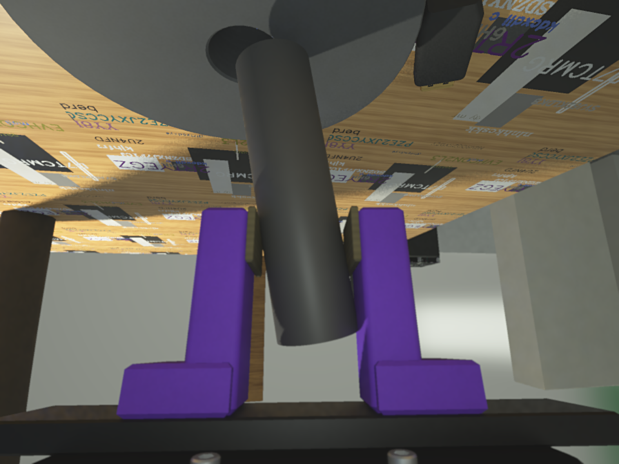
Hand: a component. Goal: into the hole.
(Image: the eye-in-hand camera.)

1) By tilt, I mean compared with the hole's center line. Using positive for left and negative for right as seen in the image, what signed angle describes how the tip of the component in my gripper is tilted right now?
10°
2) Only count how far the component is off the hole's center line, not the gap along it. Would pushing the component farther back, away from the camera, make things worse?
No
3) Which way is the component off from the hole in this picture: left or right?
right
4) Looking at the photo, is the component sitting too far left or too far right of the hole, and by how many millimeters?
Too far right, 8.4 mm
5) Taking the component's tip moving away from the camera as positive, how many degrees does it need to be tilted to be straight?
3°
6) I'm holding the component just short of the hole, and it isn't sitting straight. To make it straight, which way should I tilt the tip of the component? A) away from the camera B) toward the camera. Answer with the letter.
A
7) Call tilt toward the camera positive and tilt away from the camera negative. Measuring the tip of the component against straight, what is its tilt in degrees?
+3°
